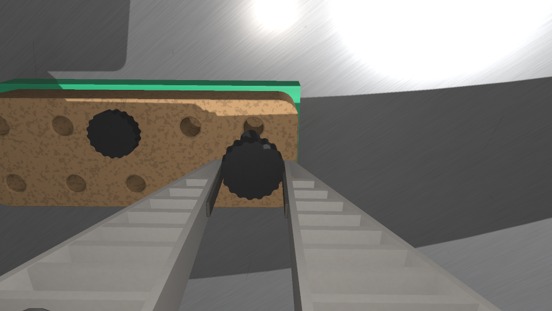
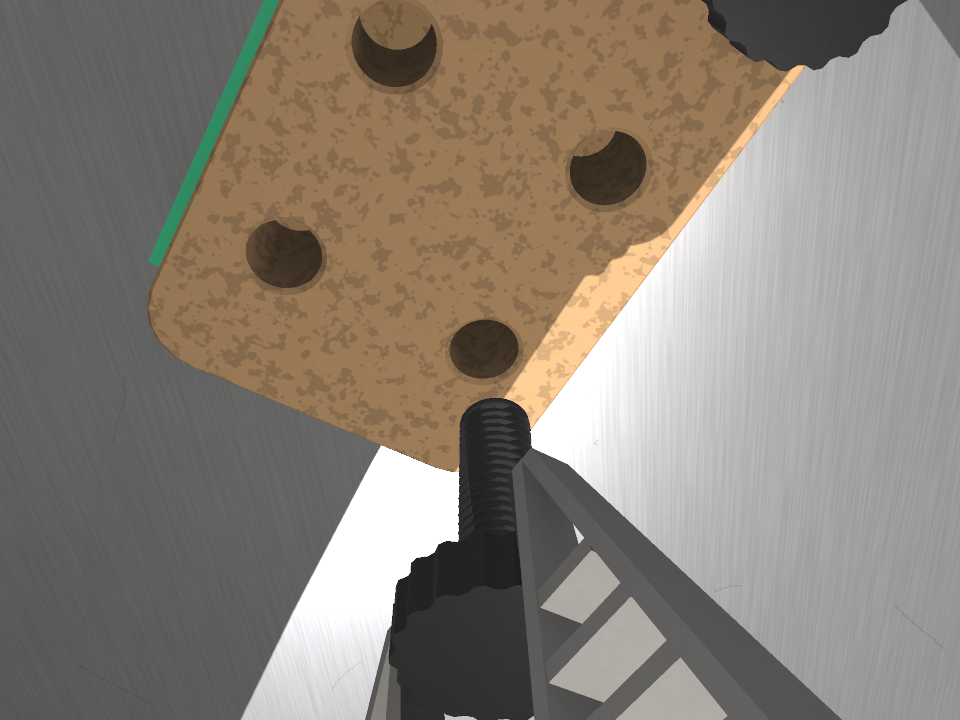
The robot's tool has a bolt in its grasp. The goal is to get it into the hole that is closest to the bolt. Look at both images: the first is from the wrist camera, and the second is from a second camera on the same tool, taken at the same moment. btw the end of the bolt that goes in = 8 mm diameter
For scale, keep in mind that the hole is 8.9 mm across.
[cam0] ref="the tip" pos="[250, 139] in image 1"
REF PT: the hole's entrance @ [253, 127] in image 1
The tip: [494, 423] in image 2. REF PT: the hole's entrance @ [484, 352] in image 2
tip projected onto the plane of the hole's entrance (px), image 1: [252, 128]
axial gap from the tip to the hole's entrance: 15.7 mm
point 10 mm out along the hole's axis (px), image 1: [252, 134]
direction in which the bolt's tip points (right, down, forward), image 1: [-0.10, -0.37, 0.93]
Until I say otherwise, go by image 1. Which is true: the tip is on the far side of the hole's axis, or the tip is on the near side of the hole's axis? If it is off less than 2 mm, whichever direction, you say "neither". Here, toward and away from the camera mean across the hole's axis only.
neither
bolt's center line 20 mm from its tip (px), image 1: [251, 158]
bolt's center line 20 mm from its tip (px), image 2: [499, 561]
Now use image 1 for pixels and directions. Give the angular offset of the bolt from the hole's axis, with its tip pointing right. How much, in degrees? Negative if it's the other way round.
-5
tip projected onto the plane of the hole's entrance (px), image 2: [484, 349]
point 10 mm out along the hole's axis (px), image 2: [490, 396]
